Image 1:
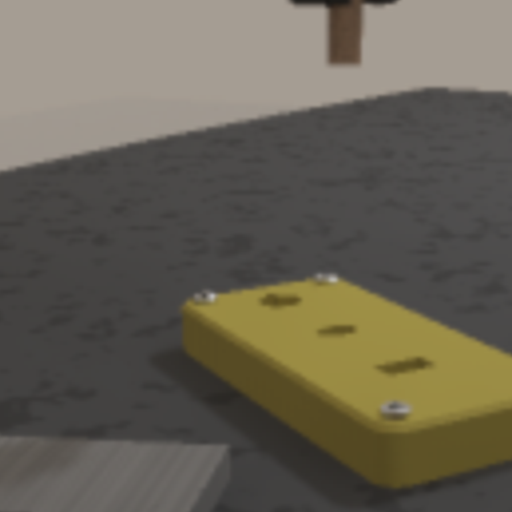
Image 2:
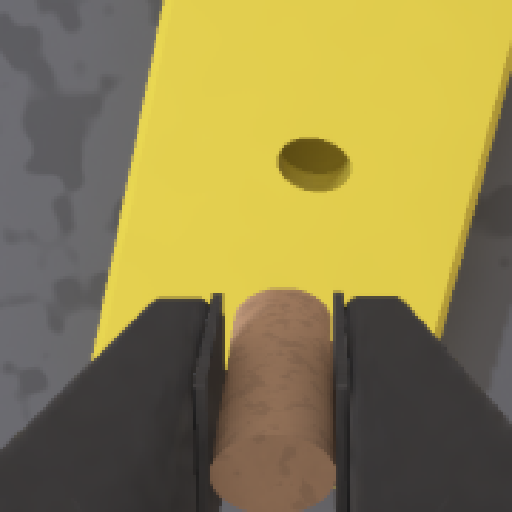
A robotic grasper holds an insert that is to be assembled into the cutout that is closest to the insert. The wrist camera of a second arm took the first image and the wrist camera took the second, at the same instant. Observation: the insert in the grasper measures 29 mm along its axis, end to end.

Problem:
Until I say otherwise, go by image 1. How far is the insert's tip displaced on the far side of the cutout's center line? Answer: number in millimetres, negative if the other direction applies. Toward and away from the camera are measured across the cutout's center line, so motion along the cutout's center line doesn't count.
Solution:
1.4

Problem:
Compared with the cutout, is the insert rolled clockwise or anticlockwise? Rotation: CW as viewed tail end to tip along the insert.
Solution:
anticlockwise

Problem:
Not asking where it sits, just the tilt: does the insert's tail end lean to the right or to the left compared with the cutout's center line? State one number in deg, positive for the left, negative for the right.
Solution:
0
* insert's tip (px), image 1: (344, 64)
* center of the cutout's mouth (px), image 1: (337, 330)
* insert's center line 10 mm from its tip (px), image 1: (344, 16)
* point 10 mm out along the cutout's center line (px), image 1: (335, 285)
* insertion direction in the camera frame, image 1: [-0.02, 0.95, 0.31]
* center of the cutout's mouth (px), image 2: (314, 164)
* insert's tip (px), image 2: (282, 320)
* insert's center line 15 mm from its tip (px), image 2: (278, 389)
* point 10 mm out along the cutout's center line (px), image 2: (314, 185)
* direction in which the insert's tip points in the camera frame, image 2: [0.02, -0.25, 0.97]
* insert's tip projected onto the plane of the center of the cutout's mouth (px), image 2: (292, 161)
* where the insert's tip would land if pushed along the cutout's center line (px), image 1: (347, 328)
